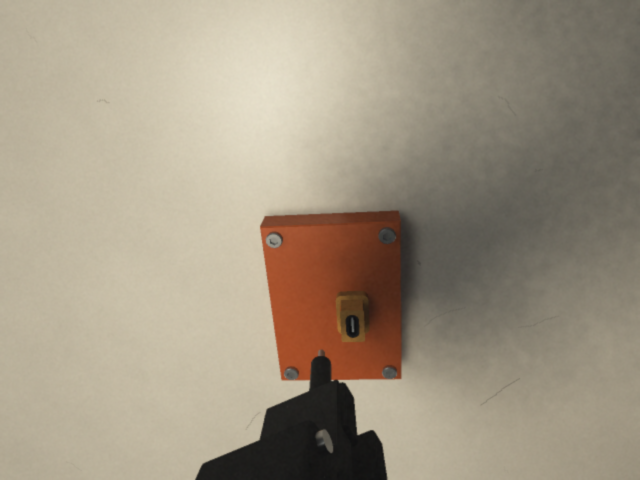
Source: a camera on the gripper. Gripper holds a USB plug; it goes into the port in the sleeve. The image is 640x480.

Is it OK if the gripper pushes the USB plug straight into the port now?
Not yet. Tilt the USB plug's rear end 3 deg left and 7 deg away from the camera, pivoting on its tip. Shift the USB plug 11 mm right and 1 mm towards the camera. Then slide it straight in.

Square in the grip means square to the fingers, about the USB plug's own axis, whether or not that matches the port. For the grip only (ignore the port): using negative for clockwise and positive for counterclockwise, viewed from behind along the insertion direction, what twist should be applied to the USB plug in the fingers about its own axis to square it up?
25°

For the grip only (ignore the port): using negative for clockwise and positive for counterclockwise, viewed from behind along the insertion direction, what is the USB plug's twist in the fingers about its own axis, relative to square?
-25°

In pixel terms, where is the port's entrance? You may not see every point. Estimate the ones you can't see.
[352, 326]

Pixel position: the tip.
[321, 358]

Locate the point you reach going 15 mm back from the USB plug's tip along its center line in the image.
[320, 383]

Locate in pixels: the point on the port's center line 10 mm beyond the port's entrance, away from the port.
[352, 341]

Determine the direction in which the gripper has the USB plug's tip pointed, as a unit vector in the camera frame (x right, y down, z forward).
[0.01, -0.30, 0.95]

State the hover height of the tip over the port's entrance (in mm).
20 mm

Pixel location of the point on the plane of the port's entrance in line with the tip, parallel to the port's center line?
[325, 326]

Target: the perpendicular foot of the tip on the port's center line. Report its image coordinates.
[352, 358]
